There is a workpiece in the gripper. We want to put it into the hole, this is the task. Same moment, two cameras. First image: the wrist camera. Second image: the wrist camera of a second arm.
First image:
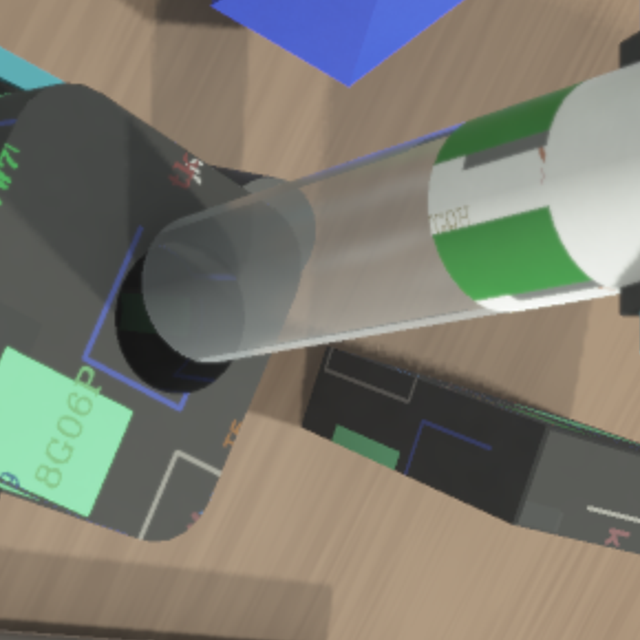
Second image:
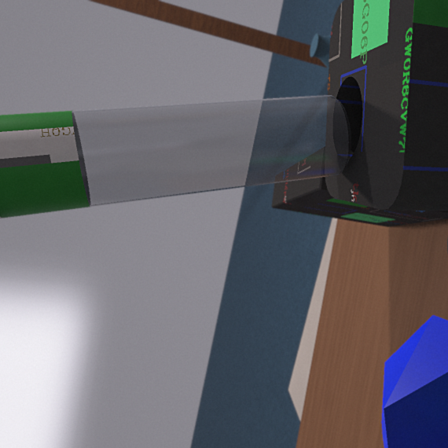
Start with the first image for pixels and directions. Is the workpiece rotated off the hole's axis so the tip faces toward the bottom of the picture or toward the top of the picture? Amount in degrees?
9.2° down
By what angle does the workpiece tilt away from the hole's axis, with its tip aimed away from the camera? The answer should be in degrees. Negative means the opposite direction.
+0.3
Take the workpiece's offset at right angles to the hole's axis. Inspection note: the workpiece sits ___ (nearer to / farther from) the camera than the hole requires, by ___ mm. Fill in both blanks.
Farther from, 1.0 mm
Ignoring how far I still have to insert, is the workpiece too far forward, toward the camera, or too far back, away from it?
It's too far back.
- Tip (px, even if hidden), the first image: (201, 290)
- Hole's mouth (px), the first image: (181, 318)
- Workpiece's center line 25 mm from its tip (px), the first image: (332, 256)
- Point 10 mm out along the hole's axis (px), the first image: (228, 322)
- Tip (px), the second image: (335, 135)
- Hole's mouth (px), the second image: (346, 119)
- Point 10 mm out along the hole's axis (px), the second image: (301, 116)
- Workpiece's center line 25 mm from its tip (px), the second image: (218, 146)
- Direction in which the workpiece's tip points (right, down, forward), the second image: [0.91, -0.16, 0.38]
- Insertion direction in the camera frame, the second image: [0.94, -0.01, 0.34]
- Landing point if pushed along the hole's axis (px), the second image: (346, 136)
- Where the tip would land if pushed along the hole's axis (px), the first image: (190, 289)
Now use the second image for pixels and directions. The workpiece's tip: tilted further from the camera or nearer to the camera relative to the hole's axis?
Further
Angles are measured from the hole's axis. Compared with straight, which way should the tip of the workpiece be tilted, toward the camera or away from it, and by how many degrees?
Toward the camera, 4.4°
